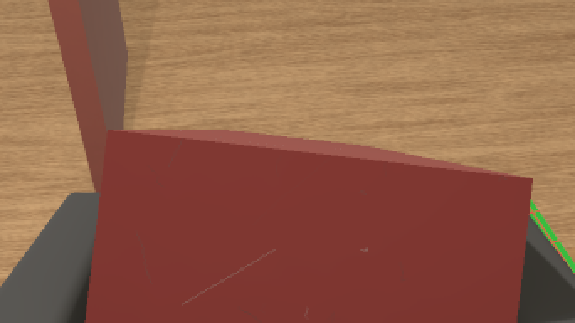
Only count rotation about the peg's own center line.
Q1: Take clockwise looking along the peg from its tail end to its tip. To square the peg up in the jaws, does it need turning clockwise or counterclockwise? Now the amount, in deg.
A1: counterclockwise, 7°

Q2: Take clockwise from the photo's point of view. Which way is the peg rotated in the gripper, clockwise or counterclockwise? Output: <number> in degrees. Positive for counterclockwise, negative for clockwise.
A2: -7

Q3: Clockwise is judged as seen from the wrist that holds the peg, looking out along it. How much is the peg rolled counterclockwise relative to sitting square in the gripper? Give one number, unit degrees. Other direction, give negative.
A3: -7

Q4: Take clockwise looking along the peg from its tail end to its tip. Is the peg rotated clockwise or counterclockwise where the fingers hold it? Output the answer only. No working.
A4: clockwise
